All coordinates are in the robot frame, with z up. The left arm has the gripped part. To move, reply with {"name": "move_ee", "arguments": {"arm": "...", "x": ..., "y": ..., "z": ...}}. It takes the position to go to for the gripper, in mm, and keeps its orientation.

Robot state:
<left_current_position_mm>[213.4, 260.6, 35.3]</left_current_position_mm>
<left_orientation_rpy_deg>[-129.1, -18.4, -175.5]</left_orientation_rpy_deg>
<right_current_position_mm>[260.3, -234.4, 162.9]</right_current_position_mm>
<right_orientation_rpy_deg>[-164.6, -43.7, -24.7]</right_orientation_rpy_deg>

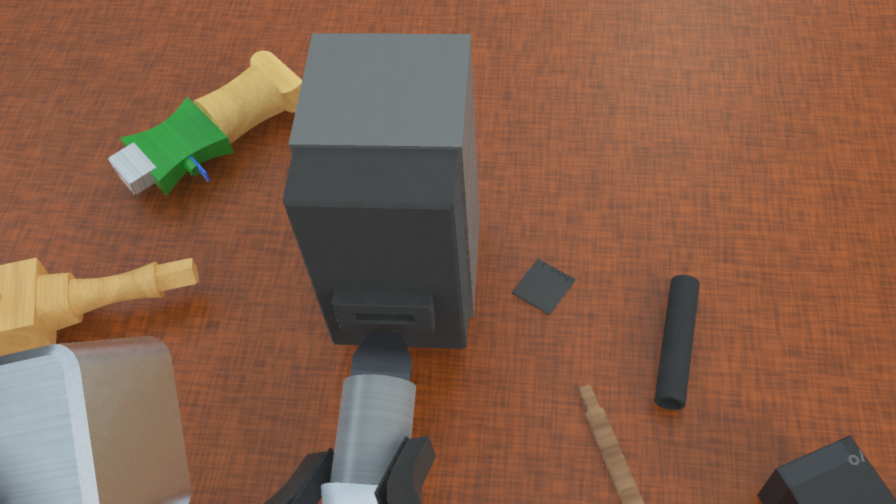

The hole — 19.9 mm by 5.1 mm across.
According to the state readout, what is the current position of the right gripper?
[260.3, -234.4, 162.9]
